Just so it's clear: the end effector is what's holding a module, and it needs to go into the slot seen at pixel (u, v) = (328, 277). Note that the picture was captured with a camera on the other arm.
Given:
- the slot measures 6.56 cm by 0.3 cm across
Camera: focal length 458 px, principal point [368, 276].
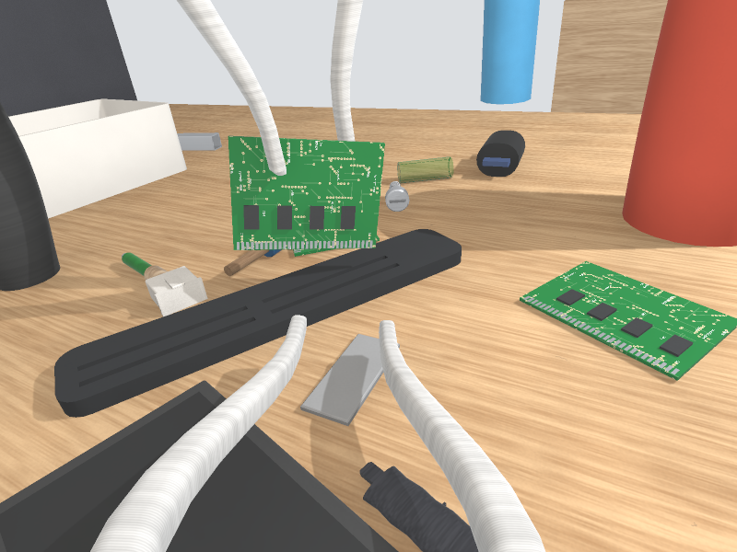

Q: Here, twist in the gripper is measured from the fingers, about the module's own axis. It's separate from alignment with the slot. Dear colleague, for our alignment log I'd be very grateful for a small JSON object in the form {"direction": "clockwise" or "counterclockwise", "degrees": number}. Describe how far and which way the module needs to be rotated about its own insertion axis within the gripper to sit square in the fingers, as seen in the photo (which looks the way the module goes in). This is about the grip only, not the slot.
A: {"direction": "counterclockwise", "degrees": 18}

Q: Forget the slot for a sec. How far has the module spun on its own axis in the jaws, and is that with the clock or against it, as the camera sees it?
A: 18 degrees with the clock

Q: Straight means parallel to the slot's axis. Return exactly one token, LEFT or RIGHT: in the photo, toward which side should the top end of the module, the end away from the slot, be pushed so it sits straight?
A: LEFT

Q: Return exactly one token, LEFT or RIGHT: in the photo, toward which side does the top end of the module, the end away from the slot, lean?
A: RIGHT

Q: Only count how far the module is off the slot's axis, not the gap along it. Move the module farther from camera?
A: No

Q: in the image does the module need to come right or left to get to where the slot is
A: right

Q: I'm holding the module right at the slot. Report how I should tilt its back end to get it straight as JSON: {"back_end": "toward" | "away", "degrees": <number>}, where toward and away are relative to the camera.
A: {"back_end": "toward", "degrees": 4}

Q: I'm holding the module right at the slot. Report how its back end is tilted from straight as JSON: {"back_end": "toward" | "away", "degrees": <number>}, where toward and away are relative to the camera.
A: {"back_end": "away", "degrees": 4}

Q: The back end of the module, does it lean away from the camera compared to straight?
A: Yes

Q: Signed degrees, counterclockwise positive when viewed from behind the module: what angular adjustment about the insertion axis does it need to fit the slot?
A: +18

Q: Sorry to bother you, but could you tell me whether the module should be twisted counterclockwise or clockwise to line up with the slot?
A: Counterclockwise

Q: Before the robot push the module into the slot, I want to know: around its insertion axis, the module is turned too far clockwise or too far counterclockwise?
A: Too far clockwise
